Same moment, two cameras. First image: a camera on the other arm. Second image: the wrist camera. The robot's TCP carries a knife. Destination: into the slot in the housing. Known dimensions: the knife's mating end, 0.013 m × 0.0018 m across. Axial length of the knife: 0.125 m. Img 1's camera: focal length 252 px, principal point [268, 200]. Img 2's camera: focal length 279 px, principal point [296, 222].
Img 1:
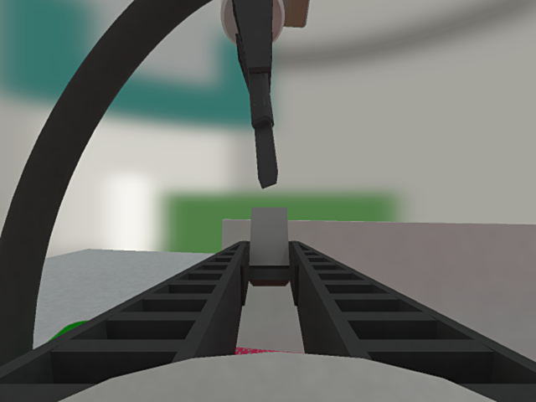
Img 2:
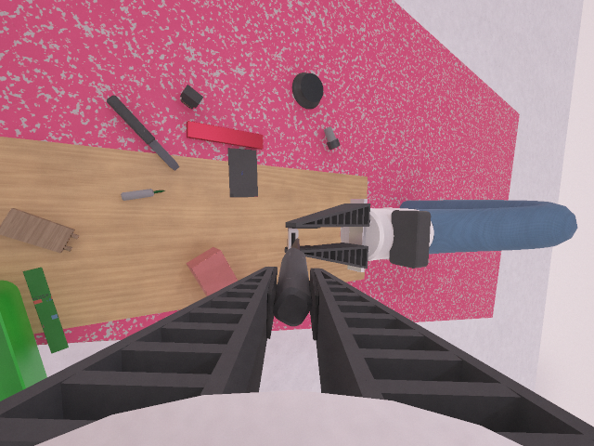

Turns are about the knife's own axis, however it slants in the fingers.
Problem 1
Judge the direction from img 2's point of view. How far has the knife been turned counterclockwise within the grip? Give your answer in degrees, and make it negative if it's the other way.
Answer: -28

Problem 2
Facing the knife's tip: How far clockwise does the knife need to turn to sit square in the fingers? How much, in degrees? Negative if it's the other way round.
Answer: 28

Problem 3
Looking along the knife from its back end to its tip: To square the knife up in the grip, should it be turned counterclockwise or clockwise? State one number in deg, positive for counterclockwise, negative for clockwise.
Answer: 28

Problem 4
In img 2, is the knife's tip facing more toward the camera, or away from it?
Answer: Away

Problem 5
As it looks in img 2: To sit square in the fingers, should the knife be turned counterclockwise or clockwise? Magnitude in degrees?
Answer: Counterclockwise, 28°
